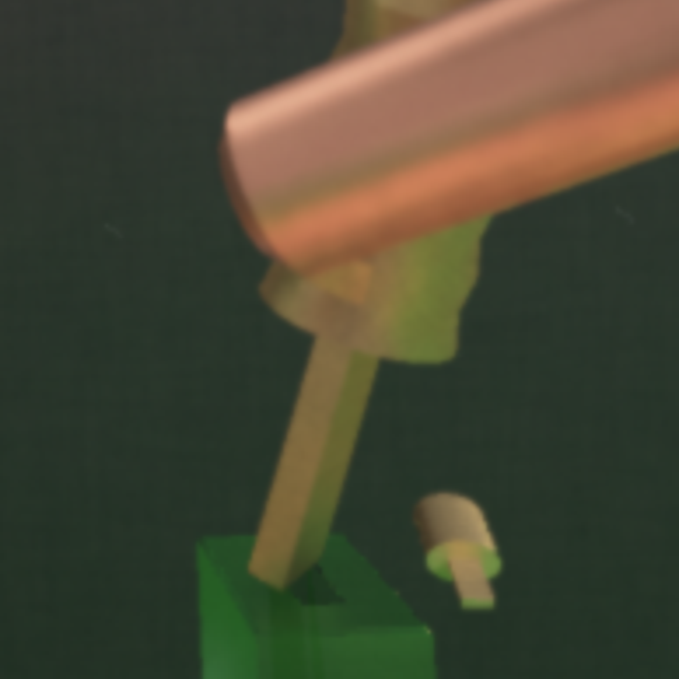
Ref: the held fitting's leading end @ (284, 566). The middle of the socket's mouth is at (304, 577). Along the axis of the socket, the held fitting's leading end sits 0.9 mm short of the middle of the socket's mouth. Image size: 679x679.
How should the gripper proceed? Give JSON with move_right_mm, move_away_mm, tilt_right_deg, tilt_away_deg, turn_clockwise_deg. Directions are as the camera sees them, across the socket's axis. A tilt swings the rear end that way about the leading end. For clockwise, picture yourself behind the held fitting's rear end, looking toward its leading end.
{"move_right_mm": 1.4, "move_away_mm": 0.4, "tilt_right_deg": -19, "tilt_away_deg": 3, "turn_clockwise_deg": -34}
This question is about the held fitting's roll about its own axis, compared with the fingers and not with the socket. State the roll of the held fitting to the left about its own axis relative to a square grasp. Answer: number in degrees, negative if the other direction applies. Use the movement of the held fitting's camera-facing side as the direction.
0.3
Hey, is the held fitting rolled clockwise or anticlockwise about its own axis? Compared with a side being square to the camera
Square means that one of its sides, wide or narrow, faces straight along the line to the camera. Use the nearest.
clockwise
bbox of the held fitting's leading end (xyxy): [249, 543, 318, 591]
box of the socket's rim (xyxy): [266, 553, 345, 604]
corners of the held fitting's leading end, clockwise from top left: (249, 572), (287, 543), (318, 560), (281, 591)
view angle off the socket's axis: 71.0°
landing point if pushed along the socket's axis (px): (285, 577)
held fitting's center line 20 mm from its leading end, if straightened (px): (271, 297)
